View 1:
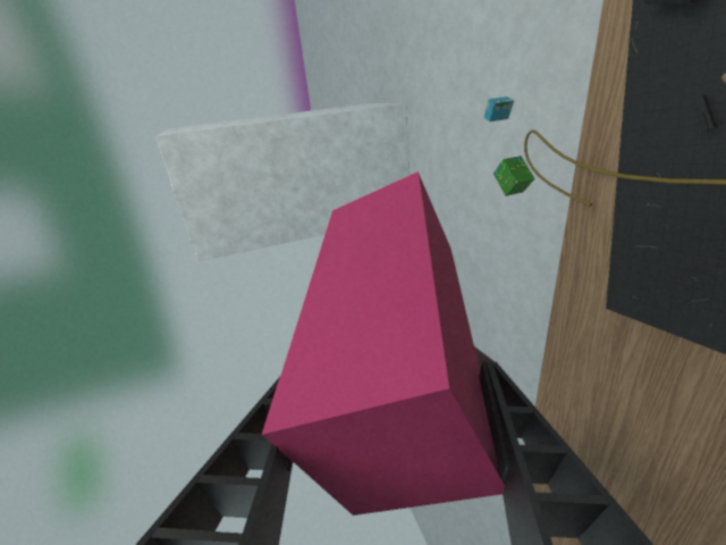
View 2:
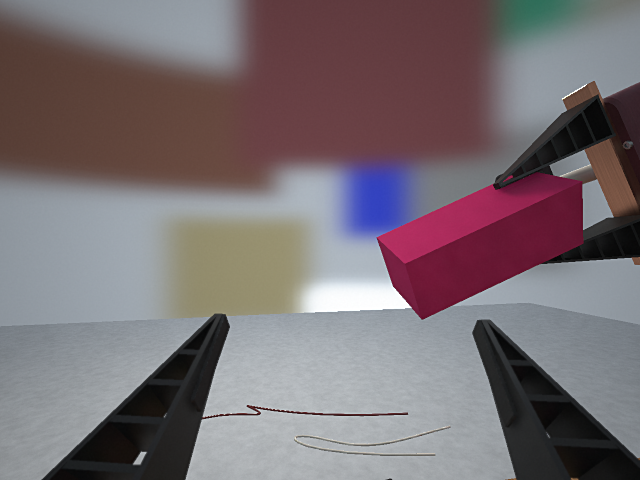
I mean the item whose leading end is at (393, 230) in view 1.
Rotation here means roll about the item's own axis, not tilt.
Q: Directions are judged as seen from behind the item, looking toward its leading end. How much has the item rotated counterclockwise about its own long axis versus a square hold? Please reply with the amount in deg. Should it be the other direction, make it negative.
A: 24
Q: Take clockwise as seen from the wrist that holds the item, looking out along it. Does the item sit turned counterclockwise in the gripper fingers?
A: yes
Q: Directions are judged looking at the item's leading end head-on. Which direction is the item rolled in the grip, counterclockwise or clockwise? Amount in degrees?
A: clockwise, 24 deg
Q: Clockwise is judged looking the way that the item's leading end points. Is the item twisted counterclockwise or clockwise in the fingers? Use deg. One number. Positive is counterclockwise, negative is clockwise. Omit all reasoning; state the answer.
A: 24
